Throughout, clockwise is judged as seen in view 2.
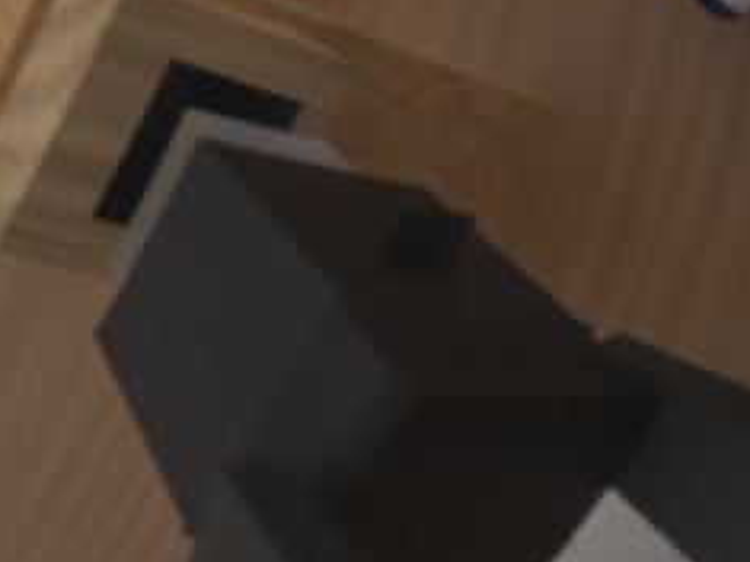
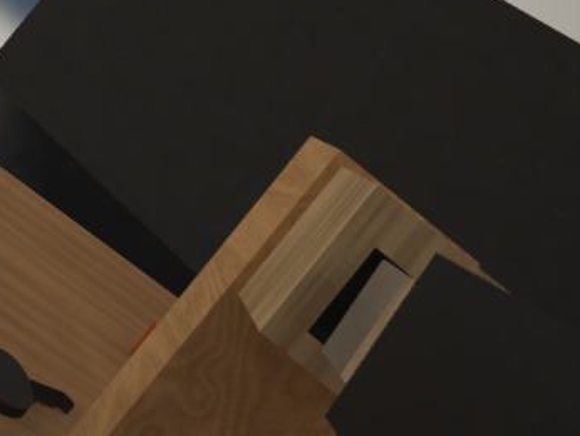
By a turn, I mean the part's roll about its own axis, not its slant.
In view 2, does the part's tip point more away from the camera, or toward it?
away
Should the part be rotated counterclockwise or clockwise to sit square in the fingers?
counterclockwise
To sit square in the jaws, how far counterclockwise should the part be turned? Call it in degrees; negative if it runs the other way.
18
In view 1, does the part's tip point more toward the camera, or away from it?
away
